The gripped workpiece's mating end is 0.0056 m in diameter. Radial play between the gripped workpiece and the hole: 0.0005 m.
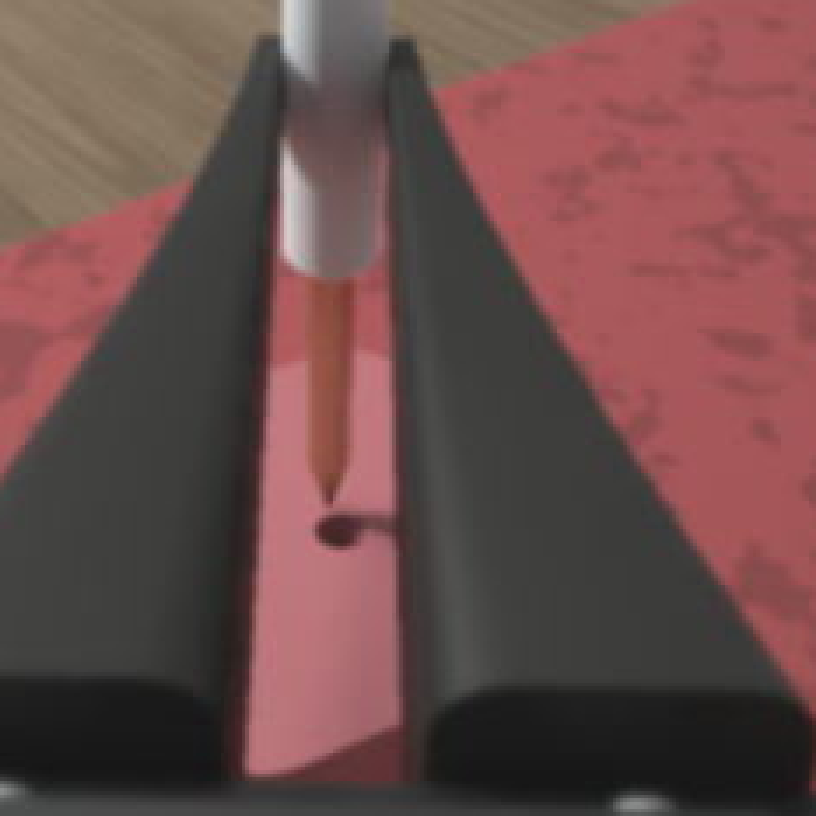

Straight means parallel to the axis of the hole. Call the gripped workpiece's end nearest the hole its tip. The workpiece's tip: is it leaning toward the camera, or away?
away
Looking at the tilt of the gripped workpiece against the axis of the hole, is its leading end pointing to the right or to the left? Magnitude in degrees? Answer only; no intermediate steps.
0°
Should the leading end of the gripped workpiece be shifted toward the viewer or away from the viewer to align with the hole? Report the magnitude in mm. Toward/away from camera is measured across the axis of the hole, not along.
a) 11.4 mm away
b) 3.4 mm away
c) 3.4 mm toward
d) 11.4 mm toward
c
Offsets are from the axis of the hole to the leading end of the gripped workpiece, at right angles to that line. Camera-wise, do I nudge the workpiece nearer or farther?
nearer
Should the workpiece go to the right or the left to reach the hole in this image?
The right
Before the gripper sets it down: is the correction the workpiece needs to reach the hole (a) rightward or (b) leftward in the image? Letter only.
a
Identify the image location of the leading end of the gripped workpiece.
(328, 506)
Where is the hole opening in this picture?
(340, 531)
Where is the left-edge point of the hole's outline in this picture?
(313, 530)
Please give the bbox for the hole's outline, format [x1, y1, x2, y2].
[314, 514, 366, 549]
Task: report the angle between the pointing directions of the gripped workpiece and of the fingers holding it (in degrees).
90
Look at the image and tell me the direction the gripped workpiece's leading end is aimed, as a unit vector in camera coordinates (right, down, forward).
[-0.01, 0.86, 0.51]
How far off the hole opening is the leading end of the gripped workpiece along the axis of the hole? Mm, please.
1.1 mm
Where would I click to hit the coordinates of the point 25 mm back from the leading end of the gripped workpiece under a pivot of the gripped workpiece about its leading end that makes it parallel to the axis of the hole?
(331, 343)
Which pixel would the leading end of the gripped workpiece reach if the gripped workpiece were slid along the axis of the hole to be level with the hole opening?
(327, 513)
